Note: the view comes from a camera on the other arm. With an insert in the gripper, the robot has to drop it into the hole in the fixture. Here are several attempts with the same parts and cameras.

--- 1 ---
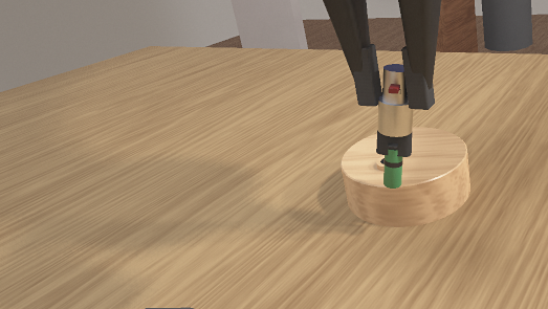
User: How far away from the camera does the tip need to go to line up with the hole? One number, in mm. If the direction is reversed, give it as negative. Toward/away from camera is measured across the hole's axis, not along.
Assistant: 30.3

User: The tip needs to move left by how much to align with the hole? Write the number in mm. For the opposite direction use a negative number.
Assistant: 0.0

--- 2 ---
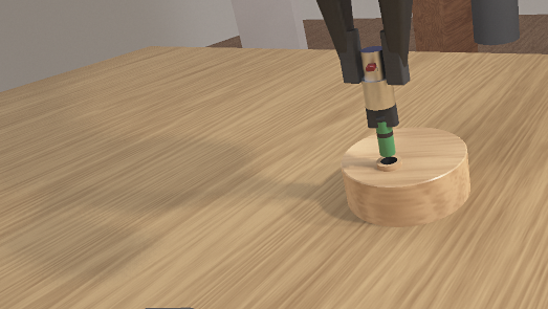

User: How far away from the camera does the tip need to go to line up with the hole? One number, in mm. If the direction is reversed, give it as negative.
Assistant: 0.0

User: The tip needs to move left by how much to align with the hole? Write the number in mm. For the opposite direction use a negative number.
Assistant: 0.0

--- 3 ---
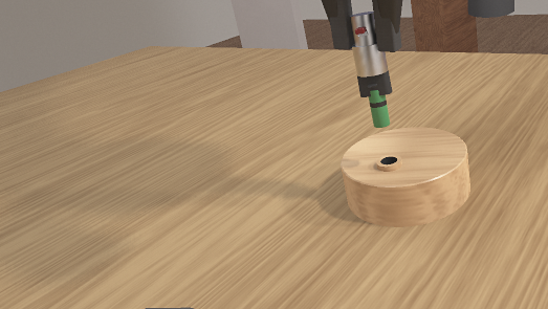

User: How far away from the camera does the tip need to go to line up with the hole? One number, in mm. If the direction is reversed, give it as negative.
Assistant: 2.4

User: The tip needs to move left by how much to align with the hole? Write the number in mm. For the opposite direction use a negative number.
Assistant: -0.8

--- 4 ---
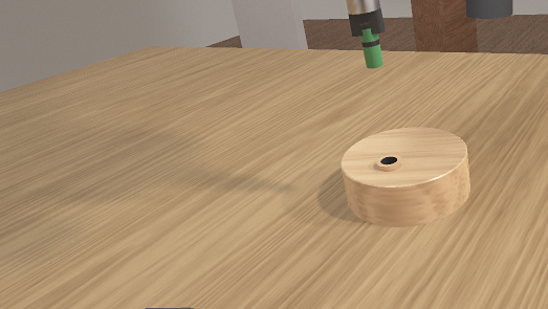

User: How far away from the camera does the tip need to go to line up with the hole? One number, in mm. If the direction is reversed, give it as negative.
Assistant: 0.0

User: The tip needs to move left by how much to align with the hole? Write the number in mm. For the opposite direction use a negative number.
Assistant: 0.1

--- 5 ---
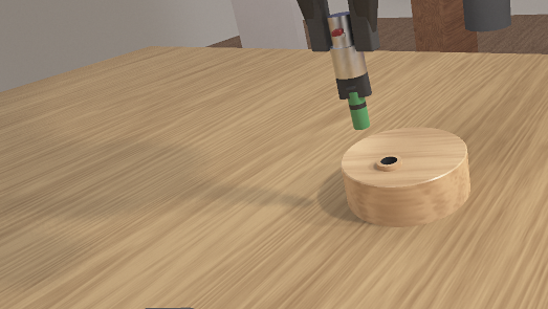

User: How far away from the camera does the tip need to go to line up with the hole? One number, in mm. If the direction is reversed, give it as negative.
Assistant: 5.9

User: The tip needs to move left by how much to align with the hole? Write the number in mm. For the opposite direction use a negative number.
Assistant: -11.2

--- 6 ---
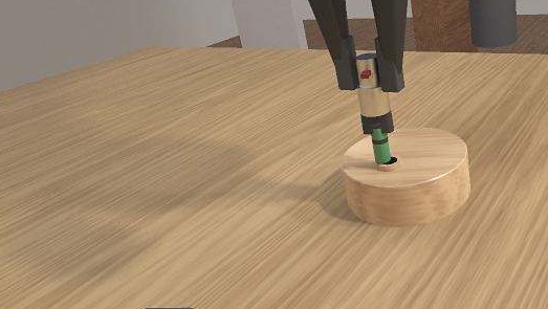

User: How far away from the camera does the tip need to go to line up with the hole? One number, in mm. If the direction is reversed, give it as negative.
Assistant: -0.2

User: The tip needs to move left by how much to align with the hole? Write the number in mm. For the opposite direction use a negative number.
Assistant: -3.1
